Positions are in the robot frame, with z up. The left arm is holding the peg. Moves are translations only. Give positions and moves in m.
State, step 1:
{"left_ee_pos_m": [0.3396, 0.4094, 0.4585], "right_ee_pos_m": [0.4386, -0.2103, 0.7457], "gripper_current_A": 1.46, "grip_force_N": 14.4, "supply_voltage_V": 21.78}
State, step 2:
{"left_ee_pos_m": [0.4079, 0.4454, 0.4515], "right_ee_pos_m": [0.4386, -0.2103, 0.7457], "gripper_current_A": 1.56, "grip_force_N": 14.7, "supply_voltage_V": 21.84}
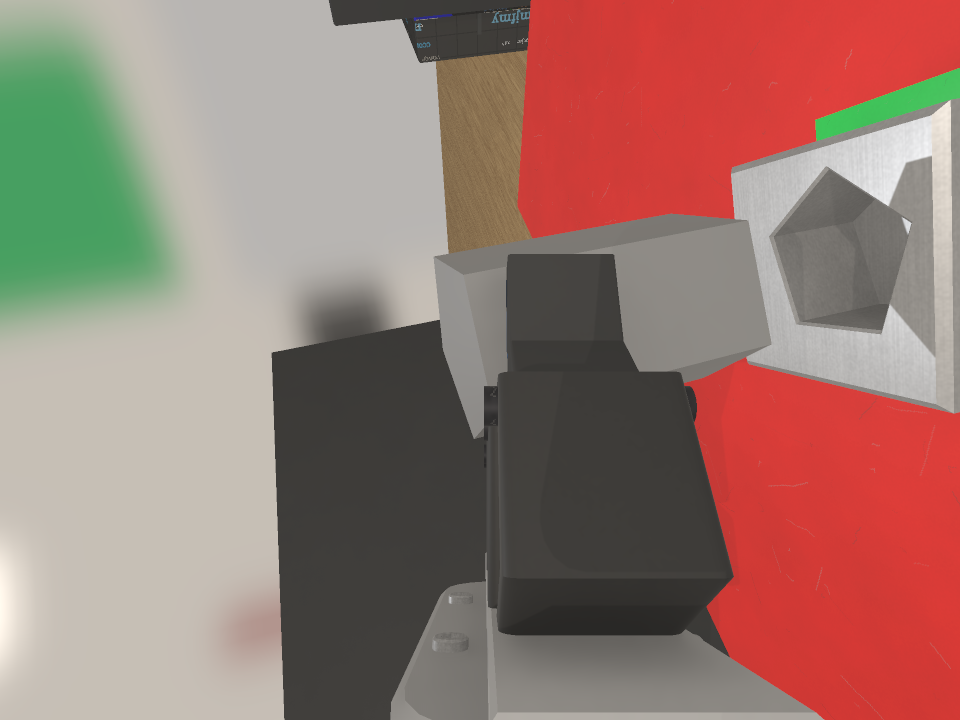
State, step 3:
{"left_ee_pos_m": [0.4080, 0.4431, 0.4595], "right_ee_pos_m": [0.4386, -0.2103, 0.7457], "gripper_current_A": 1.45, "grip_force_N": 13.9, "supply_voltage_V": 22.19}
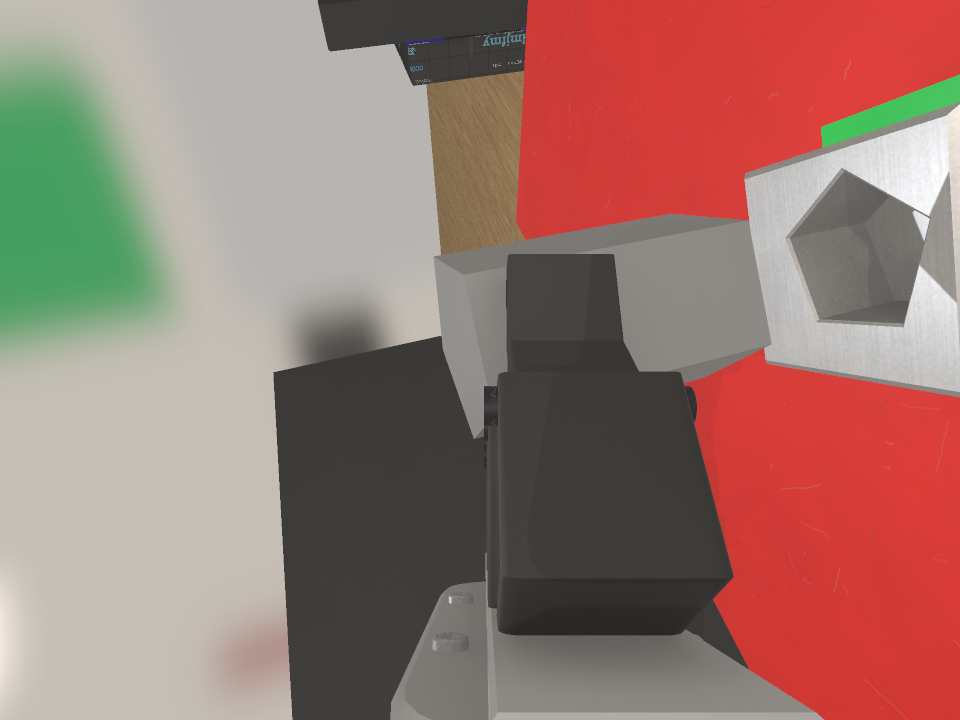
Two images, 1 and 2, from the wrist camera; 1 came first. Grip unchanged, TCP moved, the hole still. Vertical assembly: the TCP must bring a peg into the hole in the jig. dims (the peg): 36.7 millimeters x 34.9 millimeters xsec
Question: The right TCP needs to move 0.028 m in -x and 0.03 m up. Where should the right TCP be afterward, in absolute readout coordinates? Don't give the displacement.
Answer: [0.4106, -0.2103, 0.7757]
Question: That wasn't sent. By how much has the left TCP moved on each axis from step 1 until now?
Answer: [0.0684, 0.0337, 0.0010]
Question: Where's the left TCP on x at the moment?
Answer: 0.4080
